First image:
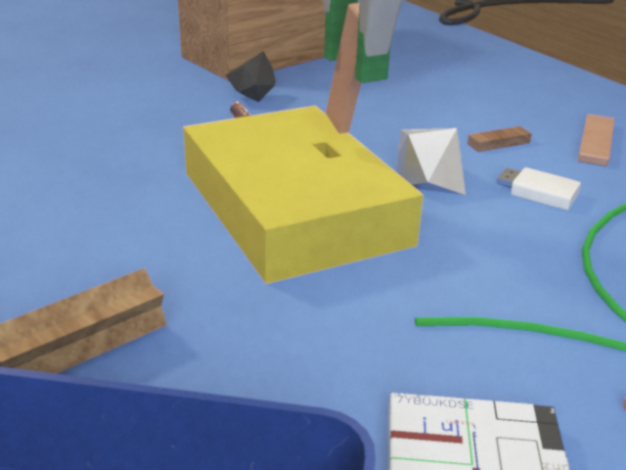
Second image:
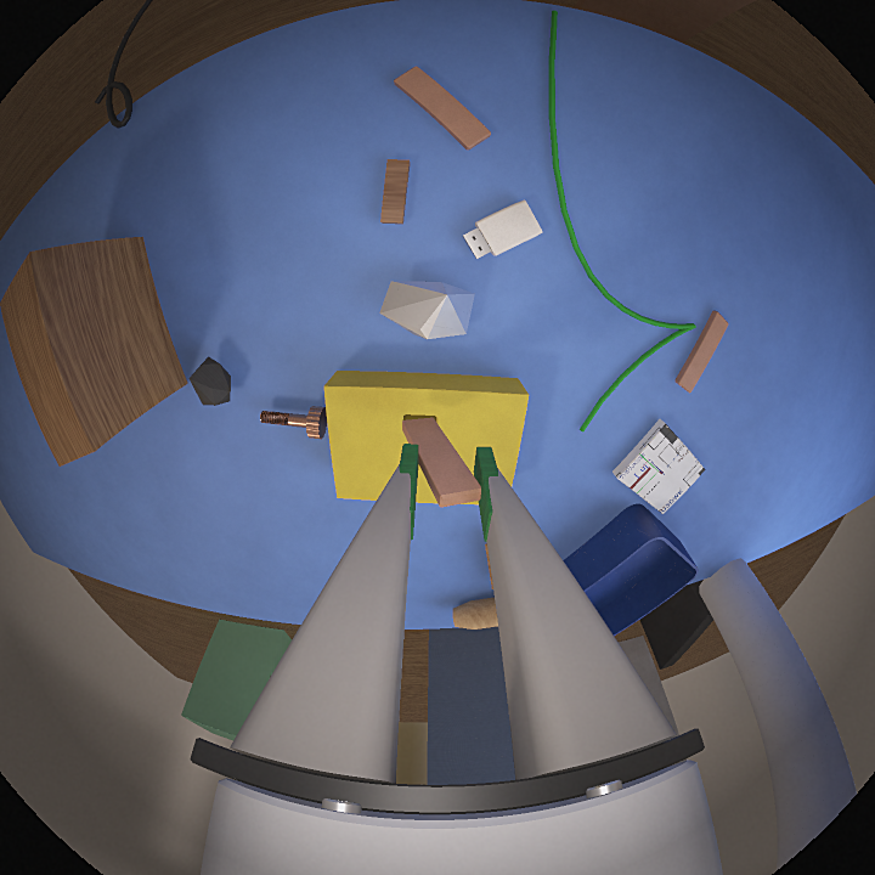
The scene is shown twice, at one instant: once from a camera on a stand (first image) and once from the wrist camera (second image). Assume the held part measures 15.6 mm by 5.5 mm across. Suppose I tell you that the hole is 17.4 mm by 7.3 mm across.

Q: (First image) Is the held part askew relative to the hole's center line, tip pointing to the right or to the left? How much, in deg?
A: Left, 8°
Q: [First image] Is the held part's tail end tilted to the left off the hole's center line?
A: No
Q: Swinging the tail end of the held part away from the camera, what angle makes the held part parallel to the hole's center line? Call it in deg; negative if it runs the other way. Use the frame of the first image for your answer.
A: +16
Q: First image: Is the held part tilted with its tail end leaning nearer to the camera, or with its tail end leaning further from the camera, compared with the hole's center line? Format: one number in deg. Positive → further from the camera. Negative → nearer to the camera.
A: -16
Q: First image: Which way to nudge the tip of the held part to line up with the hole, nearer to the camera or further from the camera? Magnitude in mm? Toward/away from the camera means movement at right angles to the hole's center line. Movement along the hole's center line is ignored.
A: Nearer, 3.0 mm
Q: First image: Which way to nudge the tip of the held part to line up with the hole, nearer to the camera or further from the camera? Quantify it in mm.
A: Nearer, 3.0 mm
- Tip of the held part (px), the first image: (336, 123)
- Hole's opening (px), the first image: (326, 149)
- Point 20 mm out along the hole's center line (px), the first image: (328, 109)
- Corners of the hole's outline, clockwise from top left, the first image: (311, 143), (325, 140), (342, 155), (328, 158)
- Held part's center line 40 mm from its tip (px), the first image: (353, 51)
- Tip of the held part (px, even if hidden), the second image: (417, 423)
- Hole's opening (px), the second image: (419, 422)
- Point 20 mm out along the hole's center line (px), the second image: (418, 441)
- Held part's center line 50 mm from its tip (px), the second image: (453, 484)
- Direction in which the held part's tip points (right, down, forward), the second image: [-0.31, -0.47, 0.83]
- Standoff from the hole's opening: 11.7 mm
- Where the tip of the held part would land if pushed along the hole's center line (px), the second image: (418, 413)
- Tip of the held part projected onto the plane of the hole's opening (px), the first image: (335, 146)
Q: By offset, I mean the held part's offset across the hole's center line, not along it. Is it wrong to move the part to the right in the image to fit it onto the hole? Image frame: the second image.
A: No
